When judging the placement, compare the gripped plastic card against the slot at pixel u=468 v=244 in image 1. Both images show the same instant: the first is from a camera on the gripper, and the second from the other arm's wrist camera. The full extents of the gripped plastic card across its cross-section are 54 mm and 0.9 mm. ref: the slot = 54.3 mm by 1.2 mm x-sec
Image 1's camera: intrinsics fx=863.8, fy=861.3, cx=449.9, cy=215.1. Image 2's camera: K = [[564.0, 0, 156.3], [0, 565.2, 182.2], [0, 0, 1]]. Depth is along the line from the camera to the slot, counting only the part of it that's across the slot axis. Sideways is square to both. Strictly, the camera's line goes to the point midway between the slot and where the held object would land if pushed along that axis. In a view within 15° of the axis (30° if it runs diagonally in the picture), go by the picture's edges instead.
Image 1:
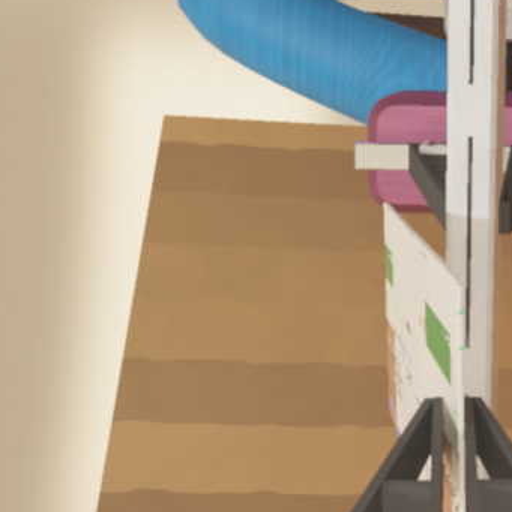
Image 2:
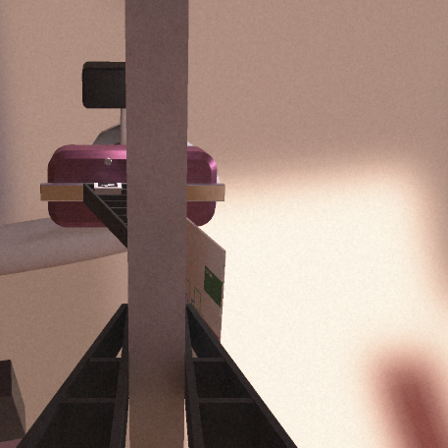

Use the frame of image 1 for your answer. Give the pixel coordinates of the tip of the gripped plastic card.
(388, 308)

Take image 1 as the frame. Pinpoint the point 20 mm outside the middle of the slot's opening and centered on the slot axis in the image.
(462, 265)

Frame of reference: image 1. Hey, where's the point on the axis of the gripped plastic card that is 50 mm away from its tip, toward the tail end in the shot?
(422, 373)

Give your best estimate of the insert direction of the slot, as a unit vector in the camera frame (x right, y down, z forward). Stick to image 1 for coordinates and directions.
[0.10, -0.20, 0.98]

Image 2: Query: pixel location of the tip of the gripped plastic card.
(220, 330)

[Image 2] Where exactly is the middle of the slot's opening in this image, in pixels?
(157, 282)

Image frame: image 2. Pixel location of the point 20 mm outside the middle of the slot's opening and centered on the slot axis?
(157, 260)

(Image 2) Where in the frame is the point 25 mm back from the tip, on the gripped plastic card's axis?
(192, 297)

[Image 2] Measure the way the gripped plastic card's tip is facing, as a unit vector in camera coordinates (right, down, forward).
[0.30, 0.24, -0.92]

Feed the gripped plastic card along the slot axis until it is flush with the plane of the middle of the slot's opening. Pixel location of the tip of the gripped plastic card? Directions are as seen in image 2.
(220, 332)

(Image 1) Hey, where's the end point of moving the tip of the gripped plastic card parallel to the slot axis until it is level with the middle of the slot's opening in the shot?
(389, 306)

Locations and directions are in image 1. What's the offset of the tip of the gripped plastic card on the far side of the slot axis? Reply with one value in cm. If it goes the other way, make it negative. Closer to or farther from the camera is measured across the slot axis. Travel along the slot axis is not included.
2.34

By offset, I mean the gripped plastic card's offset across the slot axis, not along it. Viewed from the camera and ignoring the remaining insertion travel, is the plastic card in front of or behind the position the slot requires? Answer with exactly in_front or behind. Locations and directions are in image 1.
behind

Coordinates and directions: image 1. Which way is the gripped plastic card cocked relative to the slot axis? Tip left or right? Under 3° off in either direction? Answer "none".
Left

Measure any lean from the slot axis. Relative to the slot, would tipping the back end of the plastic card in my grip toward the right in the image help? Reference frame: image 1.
No

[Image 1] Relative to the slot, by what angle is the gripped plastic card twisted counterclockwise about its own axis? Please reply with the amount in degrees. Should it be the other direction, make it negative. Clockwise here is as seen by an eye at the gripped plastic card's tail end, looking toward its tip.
1

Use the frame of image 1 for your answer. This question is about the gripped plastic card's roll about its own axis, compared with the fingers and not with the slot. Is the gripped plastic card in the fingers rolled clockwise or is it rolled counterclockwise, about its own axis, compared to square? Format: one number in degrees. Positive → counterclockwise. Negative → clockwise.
0

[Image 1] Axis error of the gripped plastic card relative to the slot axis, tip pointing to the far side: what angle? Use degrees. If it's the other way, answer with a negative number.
9

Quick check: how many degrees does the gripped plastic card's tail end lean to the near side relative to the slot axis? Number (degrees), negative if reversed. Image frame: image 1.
9

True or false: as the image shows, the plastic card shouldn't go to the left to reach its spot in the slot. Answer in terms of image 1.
True

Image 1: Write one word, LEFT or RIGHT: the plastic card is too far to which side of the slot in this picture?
LEFT

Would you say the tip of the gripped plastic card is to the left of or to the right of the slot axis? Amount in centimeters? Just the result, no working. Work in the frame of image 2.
Right, 1.76 cm

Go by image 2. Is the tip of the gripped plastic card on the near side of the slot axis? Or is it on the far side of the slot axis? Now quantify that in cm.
Far side, 1.94 cm

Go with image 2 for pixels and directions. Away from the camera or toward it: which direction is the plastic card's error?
Away from the camera.
